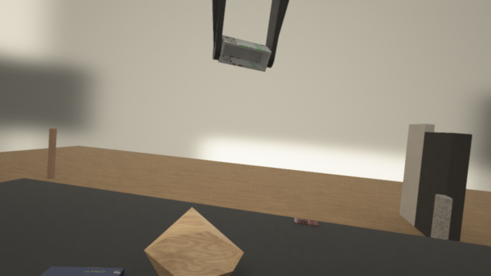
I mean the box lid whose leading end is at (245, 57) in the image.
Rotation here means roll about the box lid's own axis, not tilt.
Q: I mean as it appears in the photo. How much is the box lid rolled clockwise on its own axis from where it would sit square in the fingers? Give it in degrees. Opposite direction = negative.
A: 4

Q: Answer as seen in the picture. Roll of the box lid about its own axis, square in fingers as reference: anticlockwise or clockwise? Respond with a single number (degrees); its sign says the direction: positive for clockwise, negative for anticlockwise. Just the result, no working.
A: 4

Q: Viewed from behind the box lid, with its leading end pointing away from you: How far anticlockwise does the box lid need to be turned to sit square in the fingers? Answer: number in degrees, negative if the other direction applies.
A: -4
